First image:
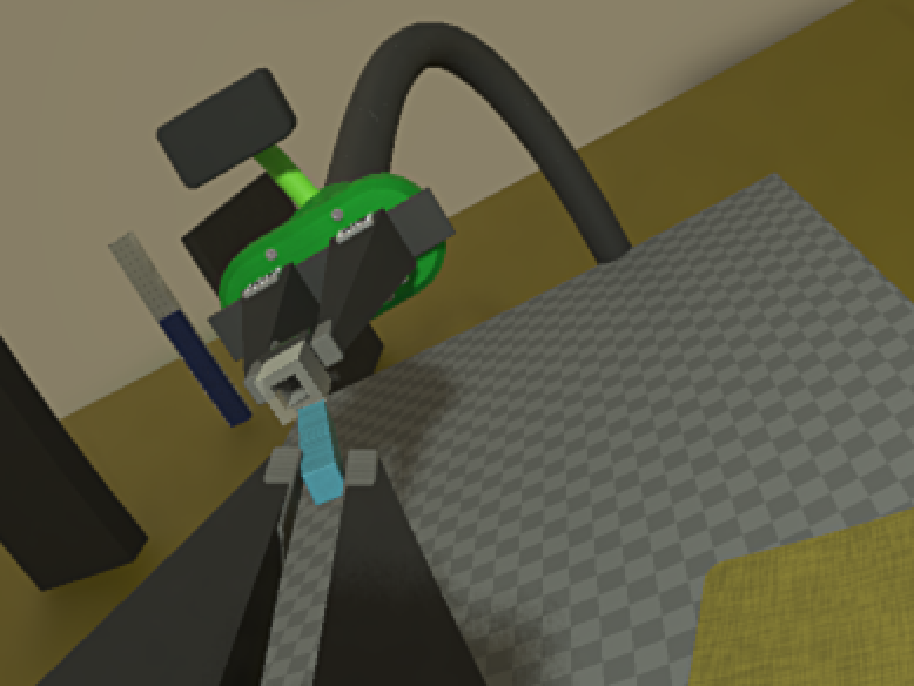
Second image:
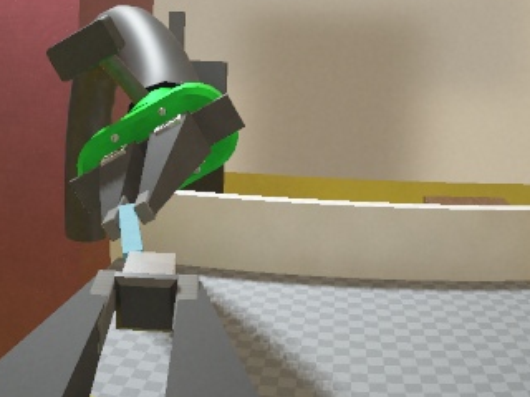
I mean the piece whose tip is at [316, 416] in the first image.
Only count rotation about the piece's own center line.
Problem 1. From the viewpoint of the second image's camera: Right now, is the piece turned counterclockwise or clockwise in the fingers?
Clockwise
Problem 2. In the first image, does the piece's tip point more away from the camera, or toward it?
Away
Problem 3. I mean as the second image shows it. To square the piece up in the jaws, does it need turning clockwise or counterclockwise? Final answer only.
Counterclockwise
